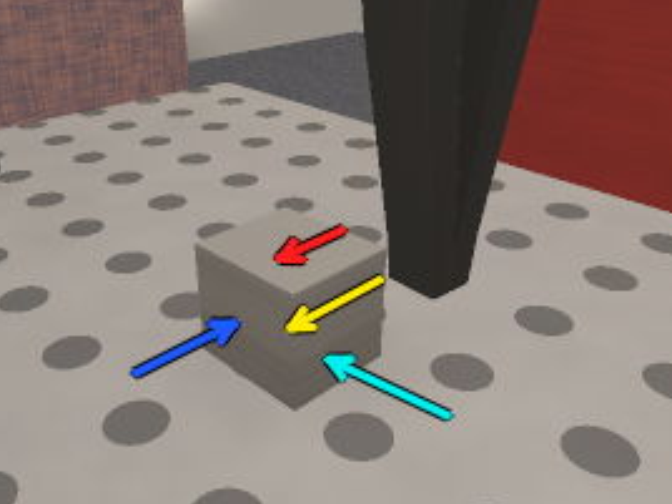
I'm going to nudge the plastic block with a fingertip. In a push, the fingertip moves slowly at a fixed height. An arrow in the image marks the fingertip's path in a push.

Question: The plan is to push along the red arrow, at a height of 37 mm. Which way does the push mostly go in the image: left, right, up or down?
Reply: left

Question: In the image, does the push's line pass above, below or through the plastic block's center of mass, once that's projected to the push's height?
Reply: Above it

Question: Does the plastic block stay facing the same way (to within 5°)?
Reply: No
